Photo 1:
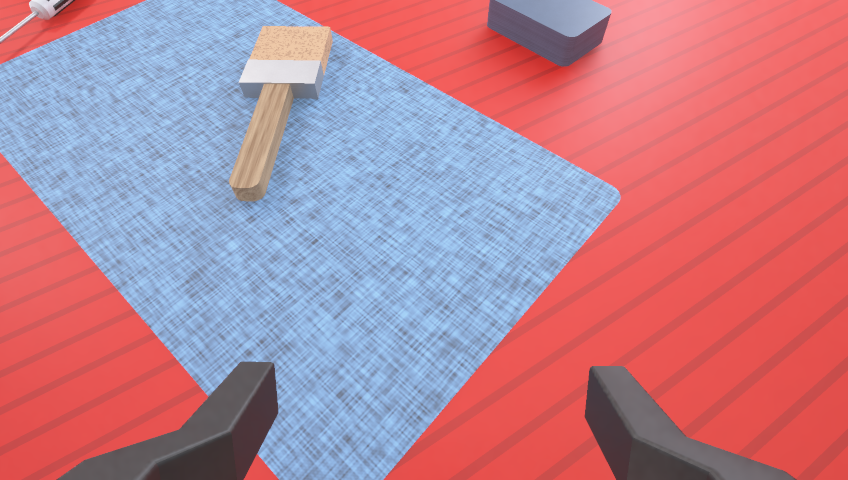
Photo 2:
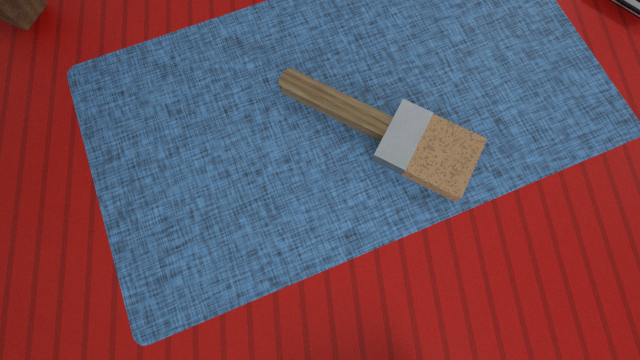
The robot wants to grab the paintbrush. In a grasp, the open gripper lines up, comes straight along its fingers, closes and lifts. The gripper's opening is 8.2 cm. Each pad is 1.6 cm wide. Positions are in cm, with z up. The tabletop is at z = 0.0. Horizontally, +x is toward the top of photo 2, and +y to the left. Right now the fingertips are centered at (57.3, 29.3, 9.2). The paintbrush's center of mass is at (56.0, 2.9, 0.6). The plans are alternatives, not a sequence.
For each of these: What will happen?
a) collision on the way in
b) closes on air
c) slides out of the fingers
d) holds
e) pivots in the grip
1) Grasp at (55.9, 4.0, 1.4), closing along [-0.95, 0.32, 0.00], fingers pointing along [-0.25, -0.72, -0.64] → d
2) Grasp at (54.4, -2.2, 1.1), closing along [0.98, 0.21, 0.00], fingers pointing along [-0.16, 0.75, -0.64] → c
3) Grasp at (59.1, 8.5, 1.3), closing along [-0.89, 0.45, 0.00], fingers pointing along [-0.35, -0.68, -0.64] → d
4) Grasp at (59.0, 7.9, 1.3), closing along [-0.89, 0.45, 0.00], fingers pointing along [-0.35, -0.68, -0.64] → d
